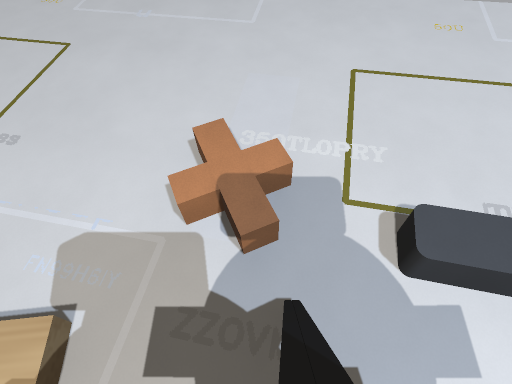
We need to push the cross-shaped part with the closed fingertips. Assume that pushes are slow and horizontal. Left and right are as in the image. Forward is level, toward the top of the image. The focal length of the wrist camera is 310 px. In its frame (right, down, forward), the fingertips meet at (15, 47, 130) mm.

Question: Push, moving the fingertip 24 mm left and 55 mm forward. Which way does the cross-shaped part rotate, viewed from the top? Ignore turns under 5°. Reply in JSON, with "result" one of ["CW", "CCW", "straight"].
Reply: {"result": "straight"}

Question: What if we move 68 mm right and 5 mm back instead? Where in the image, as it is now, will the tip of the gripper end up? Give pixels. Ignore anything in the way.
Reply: (460, 314)

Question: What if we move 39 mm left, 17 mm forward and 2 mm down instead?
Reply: (205, 268)
